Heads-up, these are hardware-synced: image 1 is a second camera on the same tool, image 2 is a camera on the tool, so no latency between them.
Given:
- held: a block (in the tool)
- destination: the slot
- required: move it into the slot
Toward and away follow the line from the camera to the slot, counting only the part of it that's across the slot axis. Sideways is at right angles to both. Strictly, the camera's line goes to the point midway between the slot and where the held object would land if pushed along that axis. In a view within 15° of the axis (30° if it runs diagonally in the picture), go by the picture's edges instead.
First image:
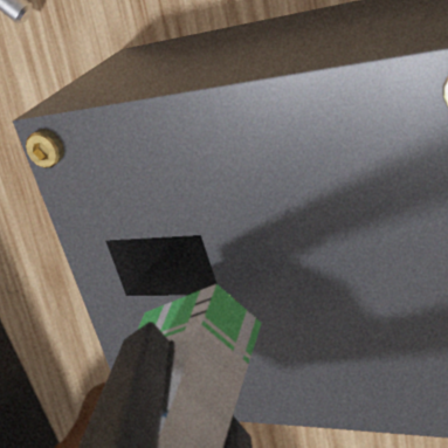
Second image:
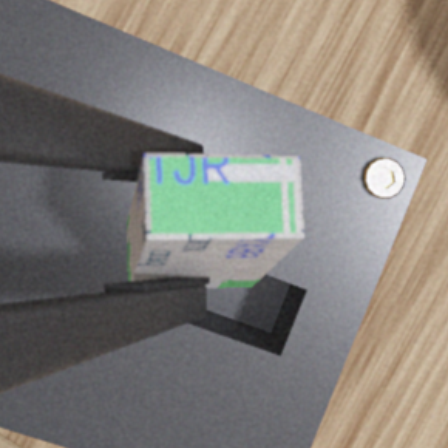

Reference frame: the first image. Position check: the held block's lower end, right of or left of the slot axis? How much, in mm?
Right, 10.0 mm
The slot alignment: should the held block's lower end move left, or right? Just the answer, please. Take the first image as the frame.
Left
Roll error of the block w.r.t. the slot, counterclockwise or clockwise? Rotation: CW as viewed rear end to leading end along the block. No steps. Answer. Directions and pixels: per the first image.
Counterclockwise
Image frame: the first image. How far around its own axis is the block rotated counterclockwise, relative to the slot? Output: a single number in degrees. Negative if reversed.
22
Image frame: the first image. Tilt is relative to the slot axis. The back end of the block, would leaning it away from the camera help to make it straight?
No
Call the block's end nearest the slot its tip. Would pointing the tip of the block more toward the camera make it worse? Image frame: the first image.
Yes
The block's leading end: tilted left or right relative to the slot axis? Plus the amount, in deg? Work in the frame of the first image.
Left, 12°
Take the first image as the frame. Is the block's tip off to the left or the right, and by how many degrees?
The left, 12°
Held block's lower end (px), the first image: (202,315)
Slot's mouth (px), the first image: (161,267)
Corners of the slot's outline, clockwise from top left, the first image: (105,240), (201,234), (221,295), (126,296)
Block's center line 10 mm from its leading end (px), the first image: (181,368)
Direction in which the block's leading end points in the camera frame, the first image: [0.33, -0.65, 0.68]
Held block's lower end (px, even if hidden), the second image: (189,256)
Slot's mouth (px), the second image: (236,302)
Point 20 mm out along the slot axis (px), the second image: (242,321)
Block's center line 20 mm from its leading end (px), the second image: (206,229)
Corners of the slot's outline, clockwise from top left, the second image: (191,246), (307,289), (280,356), (163,315)
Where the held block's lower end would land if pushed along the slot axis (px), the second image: (190,252)
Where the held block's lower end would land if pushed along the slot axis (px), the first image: (218,290)
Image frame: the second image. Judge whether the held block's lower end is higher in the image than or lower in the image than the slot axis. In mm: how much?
Higher, 8.1 mm
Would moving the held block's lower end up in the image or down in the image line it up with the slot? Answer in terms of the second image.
Down
